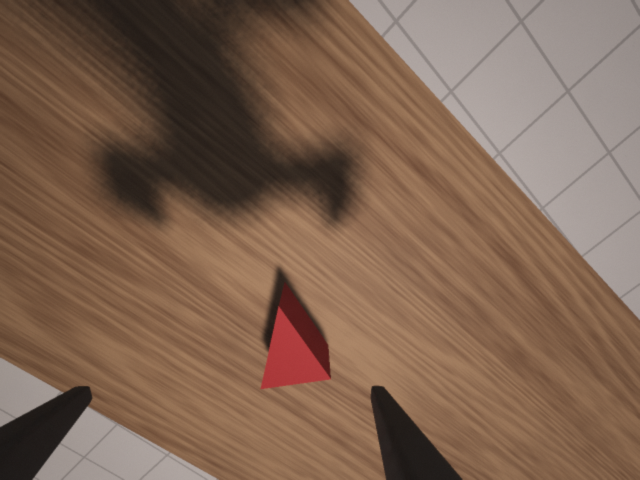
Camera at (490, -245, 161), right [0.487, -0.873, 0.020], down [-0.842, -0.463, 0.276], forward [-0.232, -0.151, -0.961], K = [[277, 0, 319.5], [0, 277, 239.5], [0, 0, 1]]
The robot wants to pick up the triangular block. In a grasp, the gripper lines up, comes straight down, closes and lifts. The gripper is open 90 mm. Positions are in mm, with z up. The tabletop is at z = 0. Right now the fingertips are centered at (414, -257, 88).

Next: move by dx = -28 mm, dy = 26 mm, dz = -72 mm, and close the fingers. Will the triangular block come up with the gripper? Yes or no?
No

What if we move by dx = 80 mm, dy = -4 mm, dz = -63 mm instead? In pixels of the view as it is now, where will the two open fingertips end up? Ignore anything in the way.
(253, 167) and (441, 171)

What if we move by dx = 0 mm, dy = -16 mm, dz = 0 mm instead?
(140, 411) and (411, 410)
